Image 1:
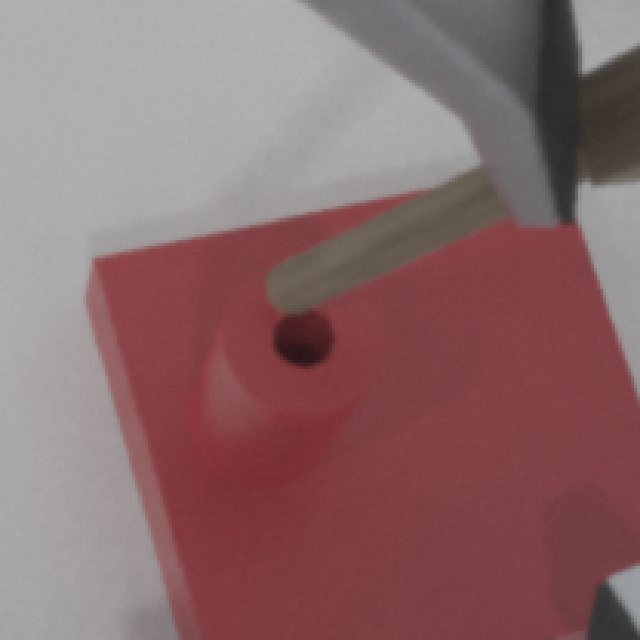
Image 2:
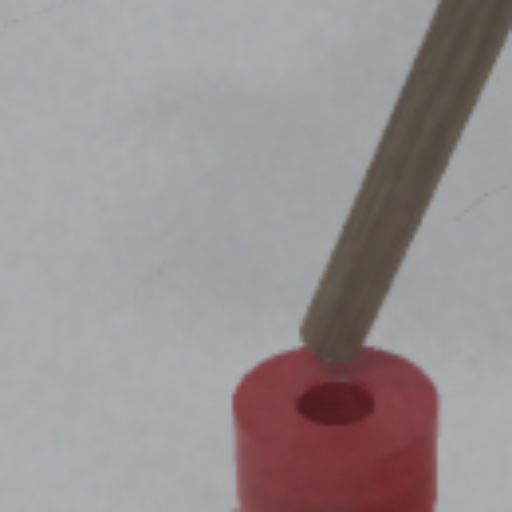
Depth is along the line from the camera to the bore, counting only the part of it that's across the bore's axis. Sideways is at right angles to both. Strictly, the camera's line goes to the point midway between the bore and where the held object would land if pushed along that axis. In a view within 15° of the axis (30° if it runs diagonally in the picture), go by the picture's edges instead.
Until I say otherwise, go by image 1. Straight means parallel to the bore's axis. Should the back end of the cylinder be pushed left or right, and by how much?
Left, 20°
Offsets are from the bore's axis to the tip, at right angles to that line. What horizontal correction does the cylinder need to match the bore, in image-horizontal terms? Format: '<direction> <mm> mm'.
right 3.9 mm
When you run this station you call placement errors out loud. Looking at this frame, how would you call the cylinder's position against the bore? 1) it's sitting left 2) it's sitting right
1
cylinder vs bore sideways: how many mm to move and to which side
3.9 mm, right
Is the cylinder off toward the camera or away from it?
away
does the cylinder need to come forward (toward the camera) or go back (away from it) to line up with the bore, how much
forward, 2.8 mm
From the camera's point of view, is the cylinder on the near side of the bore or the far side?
The far side.
